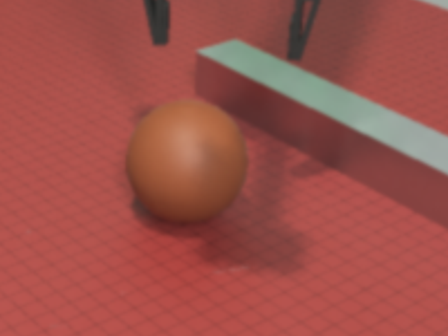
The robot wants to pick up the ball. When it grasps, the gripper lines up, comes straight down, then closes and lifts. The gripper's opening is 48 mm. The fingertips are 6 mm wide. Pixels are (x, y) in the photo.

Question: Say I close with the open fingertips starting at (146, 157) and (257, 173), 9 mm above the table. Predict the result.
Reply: A finger catches its edge, and pushes it aside.
